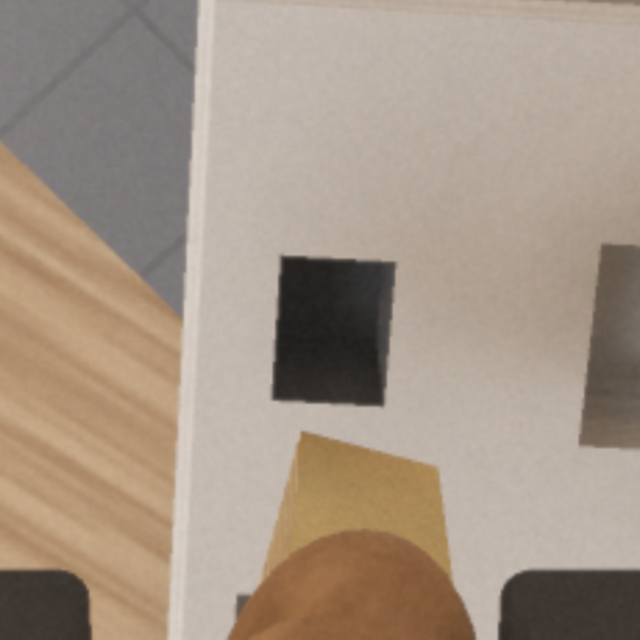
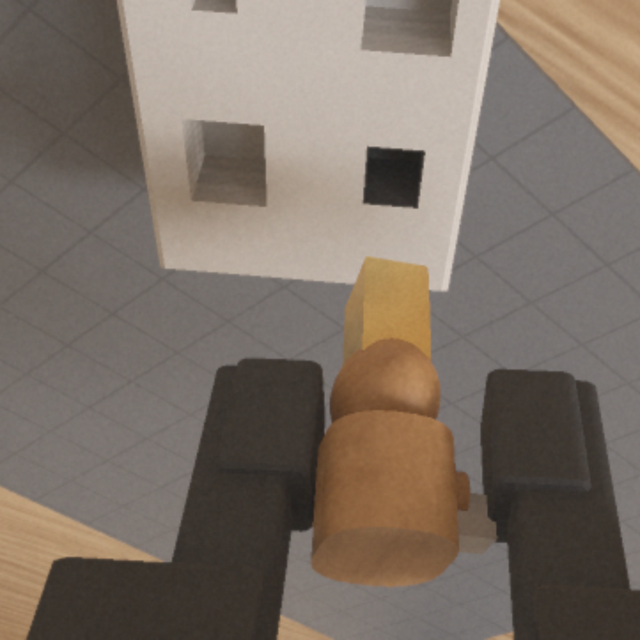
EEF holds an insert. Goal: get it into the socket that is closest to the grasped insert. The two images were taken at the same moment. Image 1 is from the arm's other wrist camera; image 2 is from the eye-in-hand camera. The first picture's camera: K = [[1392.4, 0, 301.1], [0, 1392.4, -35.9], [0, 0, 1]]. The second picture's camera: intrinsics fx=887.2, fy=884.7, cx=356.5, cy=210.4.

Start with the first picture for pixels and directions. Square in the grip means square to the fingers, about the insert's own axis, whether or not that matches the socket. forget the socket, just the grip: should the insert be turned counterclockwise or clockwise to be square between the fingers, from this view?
counterclockwise
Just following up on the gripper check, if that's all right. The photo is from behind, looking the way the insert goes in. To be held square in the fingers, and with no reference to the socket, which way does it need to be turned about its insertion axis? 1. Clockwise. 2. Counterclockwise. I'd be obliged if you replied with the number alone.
2
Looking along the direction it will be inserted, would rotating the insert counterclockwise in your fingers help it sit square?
Yes
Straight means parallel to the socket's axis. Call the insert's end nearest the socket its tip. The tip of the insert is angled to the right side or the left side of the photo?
It is angled to the right side.
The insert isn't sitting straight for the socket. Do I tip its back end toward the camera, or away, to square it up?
Away
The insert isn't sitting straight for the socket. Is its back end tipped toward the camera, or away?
Toward
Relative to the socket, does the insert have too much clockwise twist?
Yes.
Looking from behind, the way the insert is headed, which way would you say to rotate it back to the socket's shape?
Counterclockwise.
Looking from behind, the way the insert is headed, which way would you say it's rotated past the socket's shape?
Clockwise.
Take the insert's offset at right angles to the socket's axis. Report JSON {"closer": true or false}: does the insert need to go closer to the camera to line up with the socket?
{"closer": true}
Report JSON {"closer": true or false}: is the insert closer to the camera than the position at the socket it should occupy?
{"closer": false}
